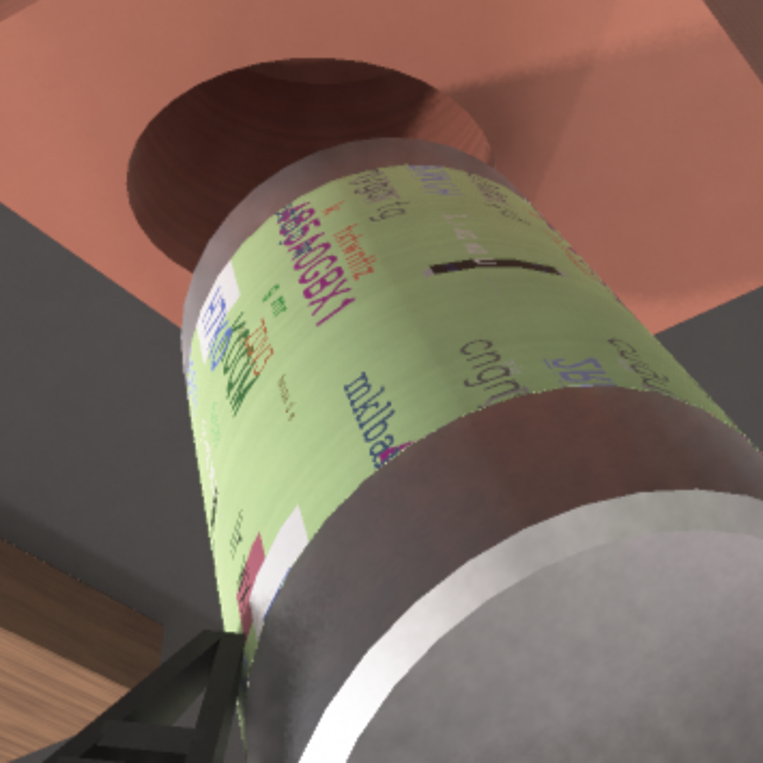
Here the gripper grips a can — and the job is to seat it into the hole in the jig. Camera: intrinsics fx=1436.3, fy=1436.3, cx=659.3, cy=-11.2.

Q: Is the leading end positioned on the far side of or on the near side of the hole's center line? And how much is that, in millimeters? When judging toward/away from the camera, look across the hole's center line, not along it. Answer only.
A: 2 mm to the far side
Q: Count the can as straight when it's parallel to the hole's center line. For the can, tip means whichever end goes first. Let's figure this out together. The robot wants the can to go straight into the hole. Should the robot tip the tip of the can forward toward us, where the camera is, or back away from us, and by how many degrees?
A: Forward toward us, 30 degrees.
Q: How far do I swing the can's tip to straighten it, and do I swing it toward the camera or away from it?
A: 30°, toward the camera
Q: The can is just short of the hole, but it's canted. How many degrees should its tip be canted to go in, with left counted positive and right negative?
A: -10°
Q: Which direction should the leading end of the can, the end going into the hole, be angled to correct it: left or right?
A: right
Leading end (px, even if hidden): [375, 313]
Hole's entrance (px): [316, 188]
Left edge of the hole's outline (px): [127, 191]
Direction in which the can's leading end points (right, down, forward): [-0.37, -0.18, 0.91]
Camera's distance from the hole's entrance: 21.4 cm
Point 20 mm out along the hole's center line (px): [312, 301]
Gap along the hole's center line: 21 mm
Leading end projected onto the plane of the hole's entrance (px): [375, 195]
